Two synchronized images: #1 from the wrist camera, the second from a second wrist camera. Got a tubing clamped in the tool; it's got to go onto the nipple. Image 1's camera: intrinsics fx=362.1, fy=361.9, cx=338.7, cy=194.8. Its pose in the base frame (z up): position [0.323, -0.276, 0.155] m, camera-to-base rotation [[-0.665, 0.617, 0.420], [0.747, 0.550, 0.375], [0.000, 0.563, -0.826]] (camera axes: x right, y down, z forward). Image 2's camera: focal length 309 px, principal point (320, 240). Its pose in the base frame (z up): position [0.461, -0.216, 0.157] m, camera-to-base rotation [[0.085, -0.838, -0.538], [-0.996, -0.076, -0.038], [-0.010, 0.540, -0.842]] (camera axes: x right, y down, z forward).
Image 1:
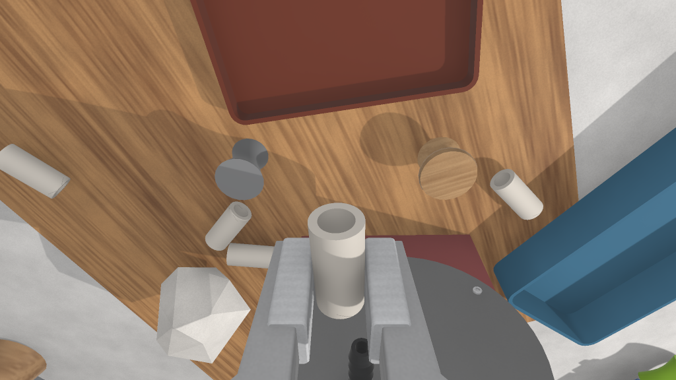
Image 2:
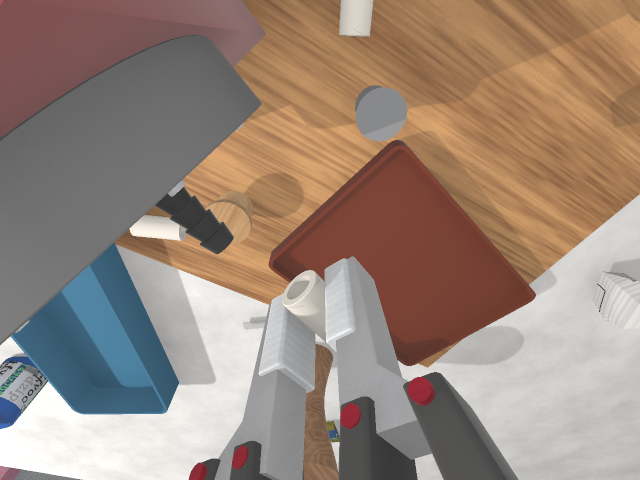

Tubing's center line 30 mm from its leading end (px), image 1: (336, 227)
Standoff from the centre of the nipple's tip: 26.7 mm
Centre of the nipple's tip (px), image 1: (361, 347)
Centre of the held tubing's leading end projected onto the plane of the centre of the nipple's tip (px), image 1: (341, 348)
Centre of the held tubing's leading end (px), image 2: (298, 287)
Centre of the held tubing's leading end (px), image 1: (340, 298)
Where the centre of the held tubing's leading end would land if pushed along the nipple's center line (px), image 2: (241, 233)
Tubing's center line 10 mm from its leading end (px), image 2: (317, 304)
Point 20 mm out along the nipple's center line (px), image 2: (268, 284)
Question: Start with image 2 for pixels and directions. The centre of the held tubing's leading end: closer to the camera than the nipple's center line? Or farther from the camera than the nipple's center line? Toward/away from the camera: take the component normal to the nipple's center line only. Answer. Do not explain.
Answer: Closer
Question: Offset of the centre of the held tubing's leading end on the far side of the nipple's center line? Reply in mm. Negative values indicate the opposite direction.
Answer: -4.4
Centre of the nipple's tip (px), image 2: (224, 245)
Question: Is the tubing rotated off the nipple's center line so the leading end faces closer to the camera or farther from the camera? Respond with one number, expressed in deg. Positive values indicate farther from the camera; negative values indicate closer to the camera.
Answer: 2
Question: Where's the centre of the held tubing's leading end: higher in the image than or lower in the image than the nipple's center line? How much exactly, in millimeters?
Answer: Higher, 6.0 mm
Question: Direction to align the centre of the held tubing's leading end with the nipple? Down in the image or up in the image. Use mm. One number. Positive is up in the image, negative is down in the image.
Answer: -6.0
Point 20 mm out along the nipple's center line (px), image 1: (363, 311)
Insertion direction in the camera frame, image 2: [-0.61, -0.67, -0.42]
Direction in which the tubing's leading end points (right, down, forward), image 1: [0.04, 0.81, 0.59]
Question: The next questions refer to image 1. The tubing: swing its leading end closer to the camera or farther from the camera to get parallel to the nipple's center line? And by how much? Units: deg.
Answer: Closer, 2°
